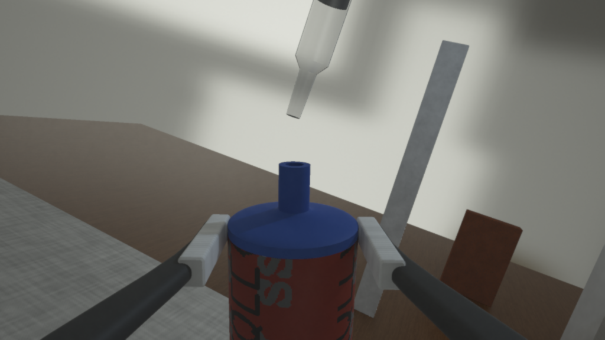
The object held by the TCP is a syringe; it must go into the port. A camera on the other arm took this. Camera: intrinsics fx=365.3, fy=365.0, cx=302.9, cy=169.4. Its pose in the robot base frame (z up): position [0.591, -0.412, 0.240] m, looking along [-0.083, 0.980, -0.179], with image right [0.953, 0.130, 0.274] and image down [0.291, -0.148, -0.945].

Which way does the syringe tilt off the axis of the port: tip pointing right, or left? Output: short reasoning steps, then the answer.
Tip at (292, 116)
30 mm back along its center line: (328, 12)
If it were straight, that would be at (295, 6)
The difference has a component of 33.1 px right
At about 3.64 px/mm, that's 33.1 / 3.64 = 9.1 mm
Its back end leans asin(9.1 / 30) = 18° that way, so its tip points left
Final answer: Left

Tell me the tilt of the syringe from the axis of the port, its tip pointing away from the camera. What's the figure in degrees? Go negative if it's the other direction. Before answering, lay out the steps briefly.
If it were straight, the syringe would be seen about 86° from end-on
It's seen about 84° from end-on
Its back end leans 86 - 84 = 2° towards the camera, so its tip points away from the camera
Final answer: 2

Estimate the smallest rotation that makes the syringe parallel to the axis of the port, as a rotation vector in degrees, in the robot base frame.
[1, -18, -1]

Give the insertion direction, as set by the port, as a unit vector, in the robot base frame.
[0.24, 0.06, -0.97]

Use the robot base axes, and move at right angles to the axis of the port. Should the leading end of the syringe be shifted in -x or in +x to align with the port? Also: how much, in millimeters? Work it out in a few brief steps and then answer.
Move right ≈ 0.8 mm, along [0.96, 0.15, 0.25]
Move away from the camera ≈ 3.9 mm, along [-0.17, 0.99, 0.02]
x: 0.8 × 0.96 + 3.9 × -0.17 = 0.1 mm
Final answer: 0.1 mm +x
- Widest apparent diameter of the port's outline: 19 px
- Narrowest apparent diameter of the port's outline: 4 px
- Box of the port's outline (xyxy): [285, 162, 303, 166]
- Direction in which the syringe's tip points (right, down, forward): [-0.33, 0.92, 0.23]
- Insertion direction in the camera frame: [-0.03, 0.98, 0.21]
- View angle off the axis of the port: 79°
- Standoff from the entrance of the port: 15.1 mm
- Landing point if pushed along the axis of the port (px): (292, 166)
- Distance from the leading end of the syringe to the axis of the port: 4.0 mm
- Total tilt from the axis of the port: 18°
